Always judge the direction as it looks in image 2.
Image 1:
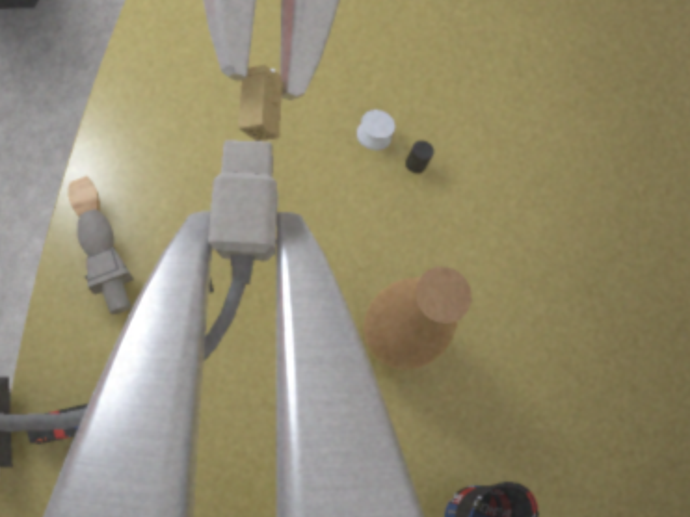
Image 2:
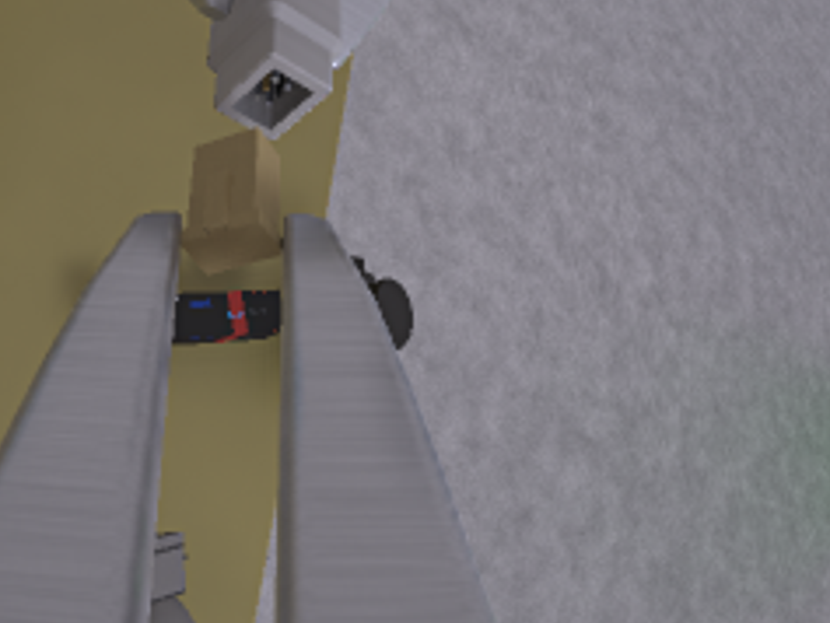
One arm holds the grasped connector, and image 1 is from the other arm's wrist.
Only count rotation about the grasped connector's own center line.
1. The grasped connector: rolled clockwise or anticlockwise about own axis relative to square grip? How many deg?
26 deg anticlockwise
